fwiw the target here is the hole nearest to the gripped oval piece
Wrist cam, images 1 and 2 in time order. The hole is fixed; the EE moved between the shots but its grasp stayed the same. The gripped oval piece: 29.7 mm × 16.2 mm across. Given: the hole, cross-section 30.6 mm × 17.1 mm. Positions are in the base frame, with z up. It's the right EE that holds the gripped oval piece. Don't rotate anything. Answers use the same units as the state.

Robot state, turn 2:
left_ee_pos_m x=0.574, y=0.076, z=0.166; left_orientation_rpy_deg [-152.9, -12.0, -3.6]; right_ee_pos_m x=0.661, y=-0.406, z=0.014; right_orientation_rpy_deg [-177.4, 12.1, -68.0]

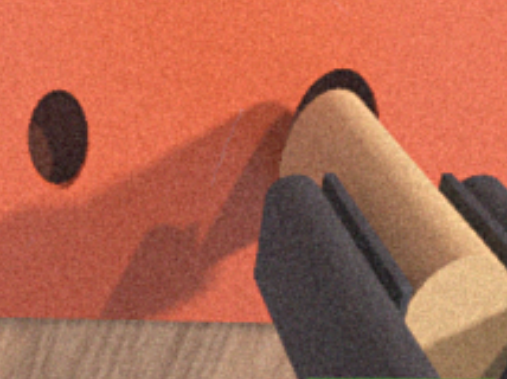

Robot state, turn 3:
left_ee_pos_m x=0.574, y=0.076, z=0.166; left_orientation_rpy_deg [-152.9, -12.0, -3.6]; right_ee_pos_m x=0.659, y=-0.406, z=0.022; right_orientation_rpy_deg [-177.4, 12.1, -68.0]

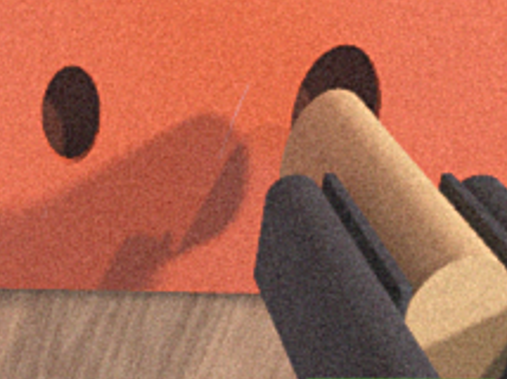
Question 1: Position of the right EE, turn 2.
x=0.661, y=-0.406, z=0.014
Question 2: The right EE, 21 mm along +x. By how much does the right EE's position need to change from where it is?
x=0.021, y=0.000, z=0.000
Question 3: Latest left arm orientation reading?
[-152.9, -12.0, -3.6]
